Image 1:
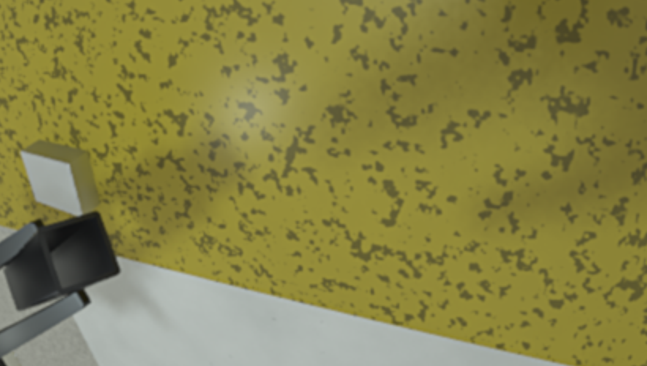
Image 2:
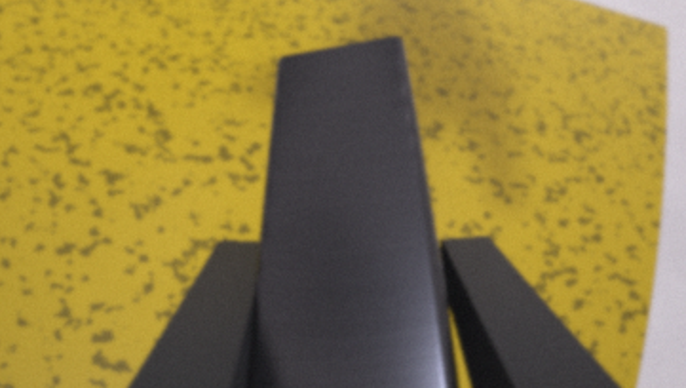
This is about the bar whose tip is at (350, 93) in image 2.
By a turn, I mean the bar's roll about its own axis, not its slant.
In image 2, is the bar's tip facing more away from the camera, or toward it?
Away
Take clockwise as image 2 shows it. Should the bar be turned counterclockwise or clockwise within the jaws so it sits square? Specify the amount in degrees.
Clockwise, 12.8°
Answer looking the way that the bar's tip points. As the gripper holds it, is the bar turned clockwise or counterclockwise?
Counterclockwise
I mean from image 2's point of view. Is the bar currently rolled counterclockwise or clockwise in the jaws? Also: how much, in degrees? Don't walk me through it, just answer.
Counterclockwise, 12.8°
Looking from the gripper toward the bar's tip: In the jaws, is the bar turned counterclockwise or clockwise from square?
Counterclockwise
